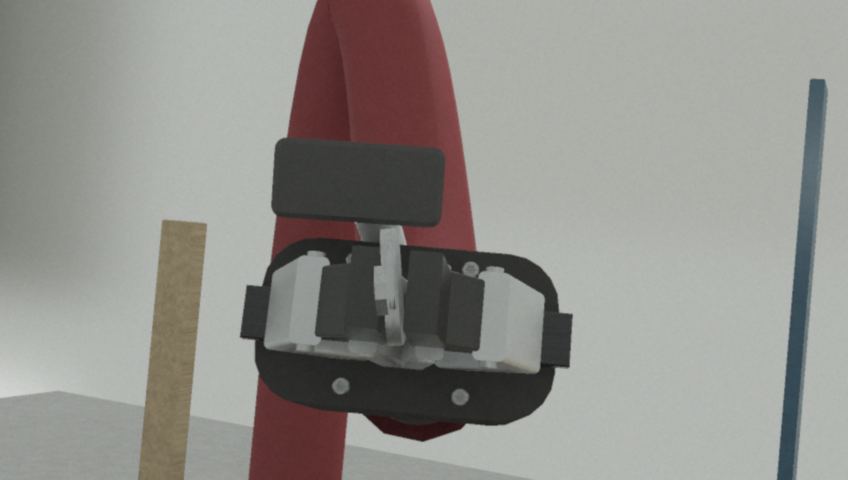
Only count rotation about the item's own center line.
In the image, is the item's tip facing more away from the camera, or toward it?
toward
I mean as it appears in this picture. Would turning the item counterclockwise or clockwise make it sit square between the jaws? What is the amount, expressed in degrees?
clockwise, 9°
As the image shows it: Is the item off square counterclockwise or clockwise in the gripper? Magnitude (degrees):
counterclockwise, 9°
